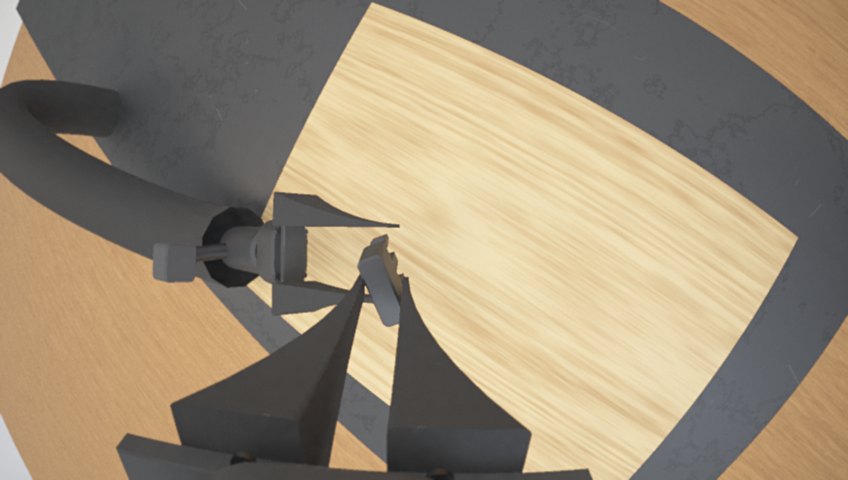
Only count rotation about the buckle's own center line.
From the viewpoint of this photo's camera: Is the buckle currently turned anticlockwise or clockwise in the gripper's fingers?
anticlockwise
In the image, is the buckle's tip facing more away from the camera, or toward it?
away
